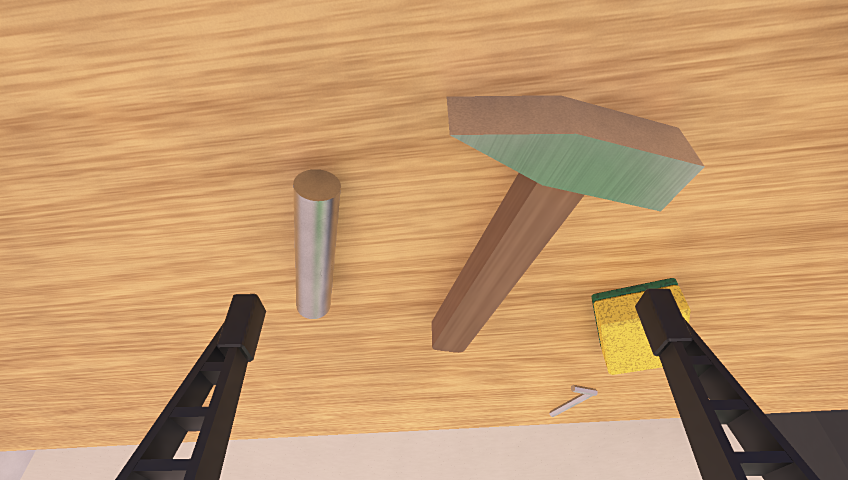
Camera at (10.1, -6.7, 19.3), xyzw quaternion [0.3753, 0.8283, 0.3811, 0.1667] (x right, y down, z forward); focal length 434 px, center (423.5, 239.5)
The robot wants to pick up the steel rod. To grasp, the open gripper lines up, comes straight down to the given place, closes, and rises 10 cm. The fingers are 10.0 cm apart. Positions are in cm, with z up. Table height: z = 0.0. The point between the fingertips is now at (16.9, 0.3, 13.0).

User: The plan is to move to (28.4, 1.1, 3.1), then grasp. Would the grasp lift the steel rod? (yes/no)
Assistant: no
